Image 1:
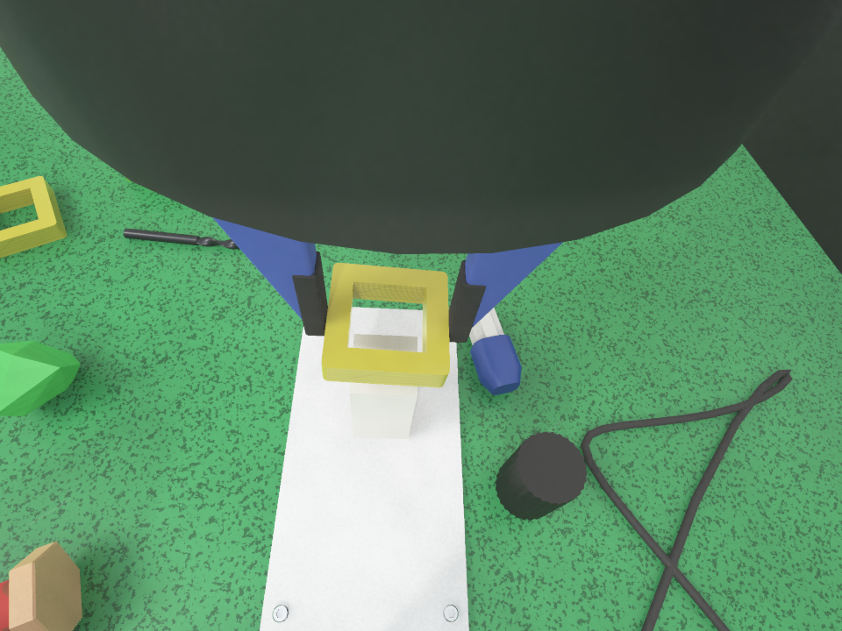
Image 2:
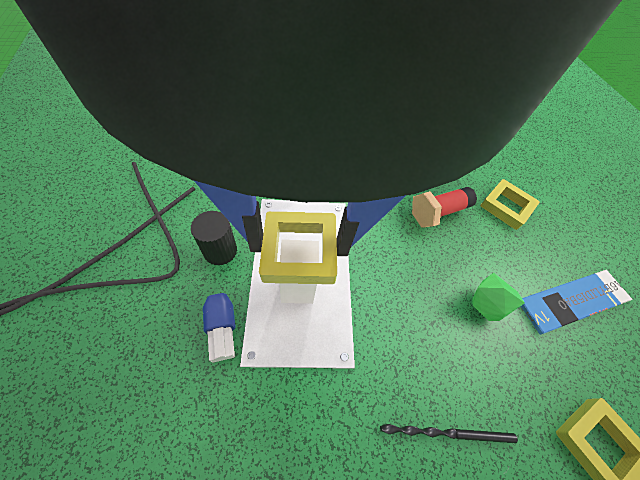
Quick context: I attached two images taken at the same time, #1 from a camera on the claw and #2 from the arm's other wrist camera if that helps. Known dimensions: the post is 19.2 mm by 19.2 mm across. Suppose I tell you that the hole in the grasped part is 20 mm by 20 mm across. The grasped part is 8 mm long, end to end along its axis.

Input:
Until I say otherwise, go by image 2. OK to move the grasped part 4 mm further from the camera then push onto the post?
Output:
Not yet. Swing the grasped part's top 2.7° to the right, pivoting on its bottom. Then make that move, and guide it straight on.
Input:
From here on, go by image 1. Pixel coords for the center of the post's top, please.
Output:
(384, 363)
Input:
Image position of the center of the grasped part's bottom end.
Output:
(386, 331)
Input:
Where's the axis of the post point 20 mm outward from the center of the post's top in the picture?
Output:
(386, 330)
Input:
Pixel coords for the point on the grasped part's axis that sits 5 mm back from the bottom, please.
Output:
(388, 322)
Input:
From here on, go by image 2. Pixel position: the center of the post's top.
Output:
(299, 256)
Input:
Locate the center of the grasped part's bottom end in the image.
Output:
(300, 251)
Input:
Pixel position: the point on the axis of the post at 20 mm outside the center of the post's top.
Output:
(300, 235)
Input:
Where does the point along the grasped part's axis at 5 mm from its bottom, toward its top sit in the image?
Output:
(299, 245)
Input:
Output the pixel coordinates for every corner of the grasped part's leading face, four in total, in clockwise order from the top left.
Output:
(268, 221), (334, 223), (335, 284), (260, 283)
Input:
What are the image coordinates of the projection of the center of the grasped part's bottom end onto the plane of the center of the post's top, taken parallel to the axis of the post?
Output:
(299, 263)
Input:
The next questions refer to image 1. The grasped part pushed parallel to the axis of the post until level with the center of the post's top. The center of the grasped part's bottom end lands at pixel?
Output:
(385, 352)
